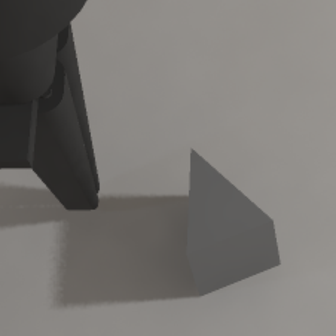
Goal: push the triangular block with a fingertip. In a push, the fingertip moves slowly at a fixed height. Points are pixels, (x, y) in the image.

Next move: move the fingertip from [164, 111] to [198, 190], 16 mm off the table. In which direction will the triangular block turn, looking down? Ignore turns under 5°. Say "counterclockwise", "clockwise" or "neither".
neither
